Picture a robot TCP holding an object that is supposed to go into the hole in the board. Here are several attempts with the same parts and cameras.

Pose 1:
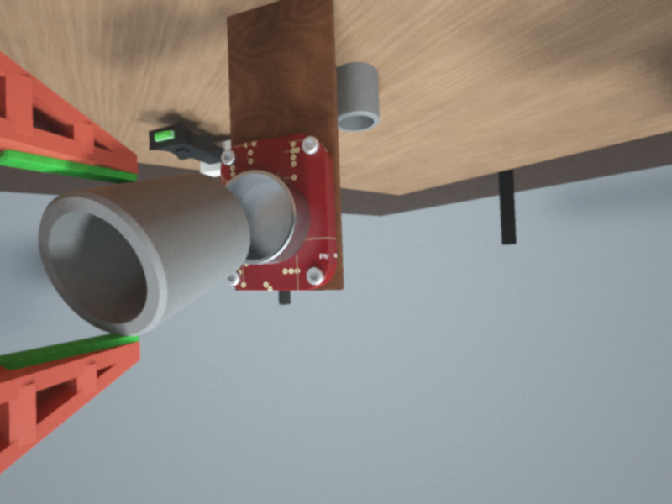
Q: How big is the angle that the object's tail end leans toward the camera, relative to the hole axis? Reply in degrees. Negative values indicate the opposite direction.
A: 4
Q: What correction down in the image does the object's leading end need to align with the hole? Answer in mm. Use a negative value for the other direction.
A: -5.7
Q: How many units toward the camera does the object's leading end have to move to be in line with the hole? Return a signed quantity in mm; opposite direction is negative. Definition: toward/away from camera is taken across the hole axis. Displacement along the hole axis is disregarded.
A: -4.7
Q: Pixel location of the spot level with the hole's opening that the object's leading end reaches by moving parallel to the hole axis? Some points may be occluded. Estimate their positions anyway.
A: x=261, y=234
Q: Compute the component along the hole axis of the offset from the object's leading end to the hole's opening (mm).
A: 29.8 mm

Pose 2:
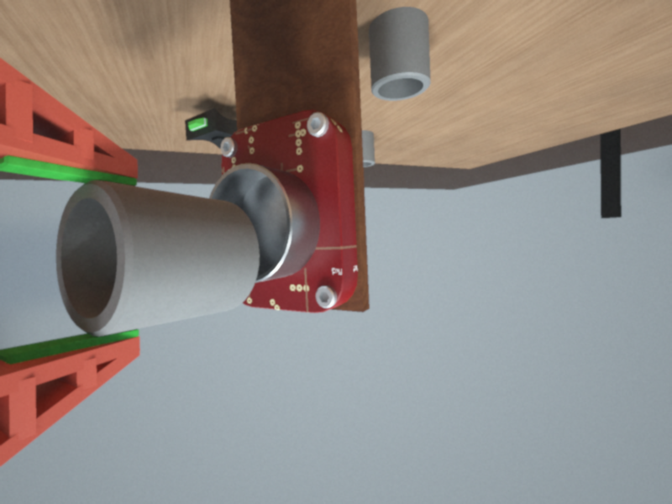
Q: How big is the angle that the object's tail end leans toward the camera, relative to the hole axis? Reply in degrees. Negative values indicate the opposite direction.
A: -1
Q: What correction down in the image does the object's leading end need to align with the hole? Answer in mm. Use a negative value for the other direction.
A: -8.3
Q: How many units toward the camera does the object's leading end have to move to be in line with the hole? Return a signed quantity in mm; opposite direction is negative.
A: 0.2
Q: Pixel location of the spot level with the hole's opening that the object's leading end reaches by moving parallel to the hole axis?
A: x=244, y=253
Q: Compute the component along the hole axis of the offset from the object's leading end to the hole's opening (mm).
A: 9.0 mm

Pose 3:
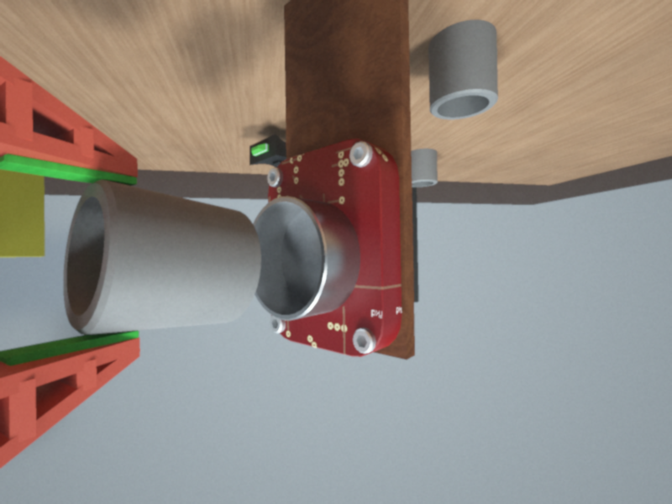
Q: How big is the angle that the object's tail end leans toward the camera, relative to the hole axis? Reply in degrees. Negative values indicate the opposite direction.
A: 3
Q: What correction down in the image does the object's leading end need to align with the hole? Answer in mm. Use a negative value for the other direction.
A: -1.3
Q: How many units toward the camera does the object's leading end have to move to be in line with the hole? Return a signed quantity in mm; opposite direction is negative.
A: 6.1
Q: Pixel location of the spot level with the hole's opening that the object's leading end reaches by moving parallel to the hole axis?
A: x=267, y=263
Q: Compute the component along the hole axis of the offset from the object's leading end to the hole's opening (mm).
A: 13.0 mm
